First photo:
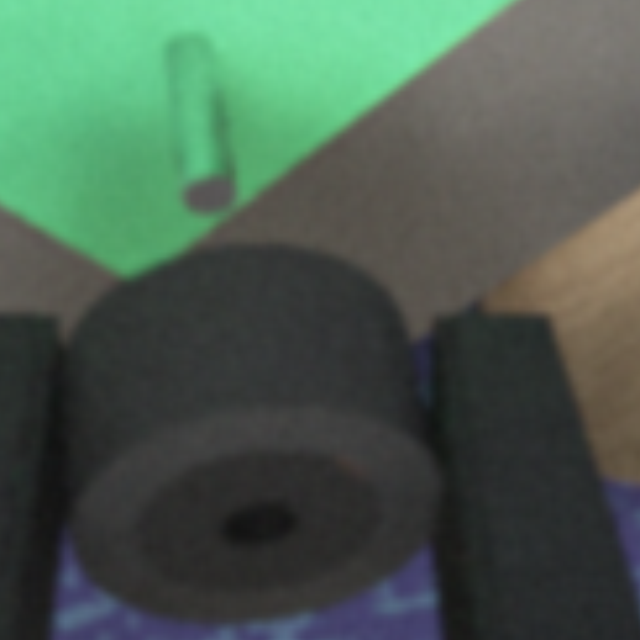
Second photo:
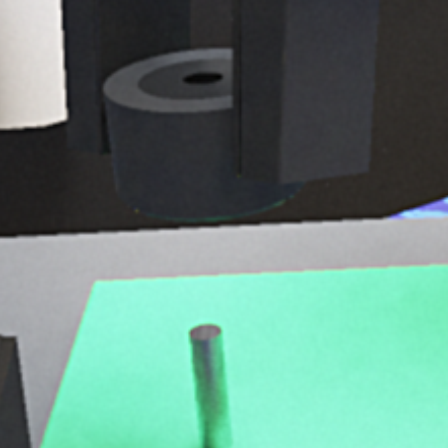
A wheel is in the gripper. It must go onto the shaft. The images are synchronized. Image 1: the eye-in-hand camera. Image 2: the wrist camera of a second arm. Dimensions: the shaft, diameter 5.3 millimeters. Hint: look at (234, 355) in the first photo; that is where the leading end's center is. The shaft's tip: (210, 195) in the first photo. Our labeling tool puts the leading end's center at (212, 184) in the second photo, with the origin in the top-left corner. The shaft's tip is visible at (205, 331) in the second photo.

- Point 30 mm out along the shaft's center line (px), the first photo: (249, 462)
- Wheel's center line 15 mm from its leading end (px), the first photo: (256, 510)
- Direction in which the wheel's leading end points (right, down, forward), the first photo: [-0.12, -0.71, 0.69]
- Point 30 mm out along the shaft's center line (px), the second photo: (186, 146)
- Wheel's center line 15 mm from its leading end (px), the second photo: (203, 86)
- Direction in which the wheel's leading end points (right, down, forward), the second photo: [0.07, 0.90, 0.42]
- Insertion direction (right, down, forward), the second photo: [0.07, 0.90, 0.42]
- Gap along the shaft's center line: 22.6 mm
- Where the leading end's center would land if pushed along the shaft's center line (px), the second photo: (225, 319)
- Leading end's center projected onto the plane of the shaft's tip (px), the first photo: (206, 160)
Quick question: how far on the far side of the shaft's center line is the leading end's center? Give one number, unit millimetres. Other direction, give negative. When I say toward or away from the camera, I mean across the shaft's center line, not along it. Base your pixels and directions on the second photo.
3.2
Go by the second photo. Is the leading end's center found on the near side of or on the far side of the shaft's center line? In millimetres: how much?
Far side, 3.2 mm
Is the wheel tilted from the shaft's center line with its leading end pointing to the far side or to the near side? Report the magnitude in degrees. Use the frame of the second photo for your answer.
0 deg
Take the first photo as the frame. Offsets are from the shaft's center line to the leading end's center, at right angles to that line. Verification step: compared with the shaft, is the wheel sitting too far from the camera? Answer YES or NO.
NO
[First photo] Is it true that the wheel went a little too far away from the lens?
No
